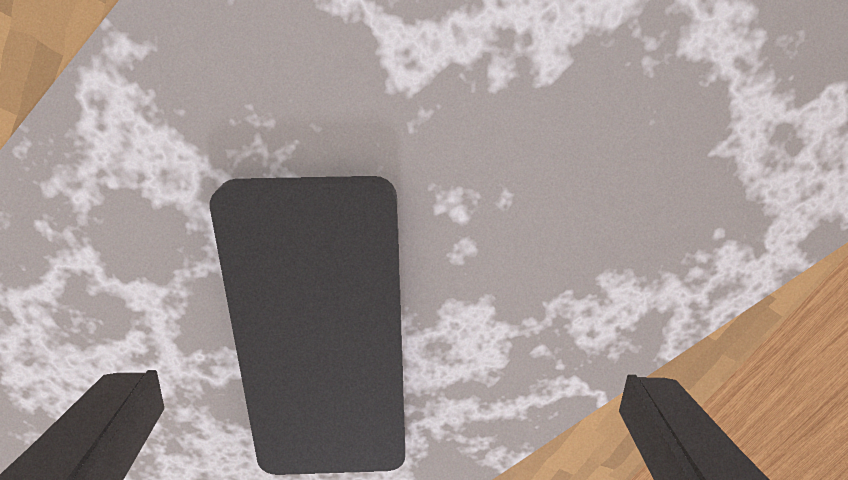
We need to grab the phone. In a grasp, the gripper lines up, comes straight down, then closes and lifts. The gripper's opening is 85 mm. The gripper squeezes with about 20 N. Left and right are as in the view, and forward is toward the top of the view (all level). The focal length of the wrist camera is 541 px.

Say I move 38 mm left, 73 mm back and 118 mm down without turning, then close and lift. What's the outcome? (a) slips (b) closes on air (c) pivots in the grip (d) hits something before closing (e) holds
e

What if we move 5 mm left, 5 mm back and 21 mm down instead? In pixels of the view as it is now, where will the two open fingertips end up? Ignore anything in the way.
[181, 343] and [564, 347]

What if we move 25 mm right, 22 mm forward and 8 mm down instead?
[294, 258] and [756, 266]

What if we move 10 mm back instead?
[172, 430] and [614, 432]
